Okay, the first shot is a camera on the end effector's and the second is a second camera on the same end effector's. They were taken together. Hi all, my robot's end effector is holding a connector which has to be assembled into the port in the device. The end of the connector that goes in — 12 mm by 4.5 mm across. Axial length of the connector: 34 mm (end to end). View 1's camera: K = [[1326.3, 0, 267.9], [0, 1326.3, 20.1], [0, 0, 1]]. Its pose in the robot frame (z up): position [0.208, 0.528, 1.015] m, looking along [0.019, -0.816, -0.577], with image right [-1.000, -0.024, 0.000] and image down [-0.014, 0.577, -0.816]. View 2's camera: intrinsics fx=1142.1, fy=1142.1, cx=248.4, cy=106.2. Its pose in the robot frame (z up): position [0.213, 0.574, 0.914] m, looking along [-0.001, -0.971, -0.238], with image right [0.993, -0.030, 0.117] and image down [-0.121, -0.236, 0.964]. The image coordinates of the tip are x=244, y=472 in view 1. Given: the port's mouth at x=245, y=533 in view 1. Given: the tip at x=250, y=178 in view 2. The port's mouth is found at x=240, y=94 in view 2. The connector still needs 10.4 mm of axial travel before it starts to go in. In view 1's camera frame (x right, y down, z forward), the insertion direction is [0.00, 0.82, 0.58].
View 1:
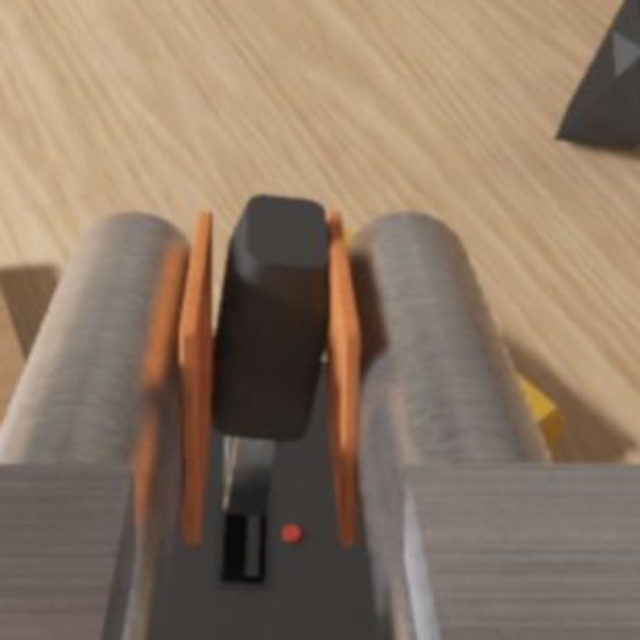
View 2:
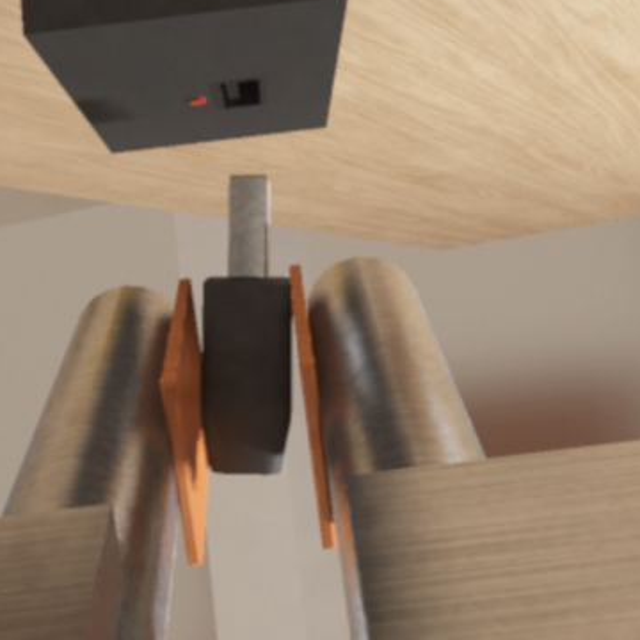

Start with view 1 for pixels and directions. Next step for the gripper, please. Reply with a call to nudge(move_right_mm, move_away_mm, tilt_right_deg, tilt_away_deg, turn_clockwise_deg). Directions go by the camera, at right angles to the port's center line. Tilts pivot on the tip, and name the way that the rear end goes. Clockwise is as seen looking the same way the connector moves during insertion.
nudge(0.0, -0.7, -8, -6, 1)
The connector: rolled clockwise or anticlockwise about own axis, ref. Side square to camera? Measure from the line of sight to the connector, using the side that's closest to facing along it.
Anticlockwise
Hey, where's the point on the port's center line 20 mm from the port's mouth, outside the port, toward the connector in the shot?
x=243, y=422
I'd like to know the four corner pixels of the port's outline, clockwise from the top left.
x=226, y=486, x=268, y=487, x=265, y=584, x=220, y=583
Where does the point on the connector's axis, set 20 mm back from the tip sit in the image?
x=268, y=336
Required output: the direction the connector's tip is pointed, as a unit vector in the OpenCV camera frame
[-0.13, 0.87, 0.48]
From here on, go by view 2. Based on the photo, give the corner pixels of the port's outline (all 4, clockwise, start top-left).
x=217, y=83, x=258, y=78, x=261, y=103, x=222, y=108
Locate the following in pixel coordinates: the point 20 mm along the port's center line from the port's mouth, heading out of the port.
x=259, y=255
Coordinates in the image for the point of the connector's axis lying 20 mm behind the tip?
x=248, y=345
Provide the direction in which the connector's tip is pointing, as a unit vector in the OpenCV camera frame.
[0.01, -0.99, 0.12]
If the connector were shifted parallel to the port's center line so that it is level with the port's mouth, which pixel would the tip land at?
x=240, y=95
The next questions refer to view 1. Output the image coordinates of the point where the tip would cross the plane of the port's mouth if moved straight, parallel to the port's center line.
x=245, y=528
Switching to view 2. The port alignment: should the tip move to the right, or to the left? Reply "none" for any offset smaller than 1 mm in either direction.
none
